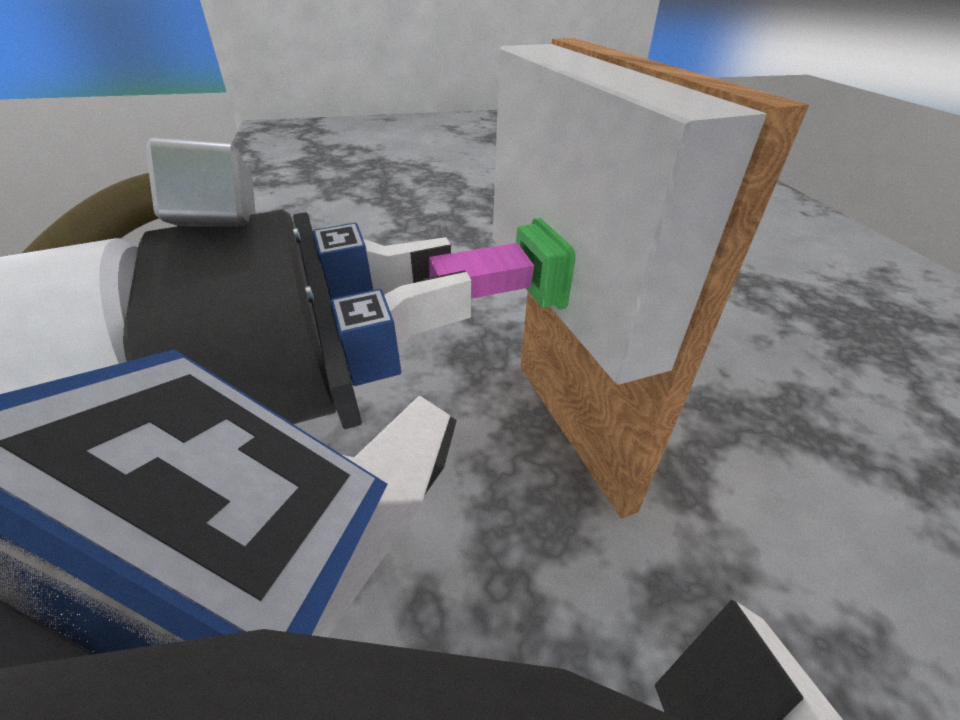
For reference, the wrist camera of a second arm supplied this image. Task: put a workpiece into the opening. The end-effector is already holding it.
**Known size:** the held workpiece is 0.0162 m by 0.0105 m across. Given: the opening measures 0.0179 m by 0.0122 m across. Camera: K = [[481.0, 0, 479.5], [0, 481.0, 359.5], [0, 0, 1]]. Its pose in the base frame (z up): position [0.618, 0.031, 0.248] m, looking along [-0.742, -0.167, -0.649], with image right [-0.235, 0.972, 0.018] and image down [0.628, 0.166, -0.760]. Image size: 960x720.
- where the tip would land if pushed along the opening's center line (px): (527, 264)
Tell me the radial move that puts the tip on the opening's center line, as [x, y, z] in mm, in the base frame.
[1.8, 1.2, 0.0]
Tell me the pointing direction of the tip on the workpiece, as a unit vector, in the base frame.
[-0.56, 0.83, 0.00]
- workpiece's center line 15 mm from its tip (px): (489, 271)
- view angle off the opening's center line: 66°
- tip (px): (524, 264)
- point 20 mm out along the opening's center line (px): (482, 275)
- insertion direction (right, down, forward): [0.94, -0.22, 0.28]
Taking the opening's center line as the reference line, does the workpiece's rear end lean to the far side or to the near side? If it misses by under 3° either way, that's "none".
none
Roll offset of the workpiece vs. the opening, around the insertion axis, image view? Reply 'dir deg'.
cw 6
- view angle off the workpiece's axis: 66°
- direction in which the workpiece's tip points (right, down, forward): [0.94, -0.22, 0.28]
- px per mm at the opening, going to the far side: 1.0
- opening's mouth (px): (529, 266)
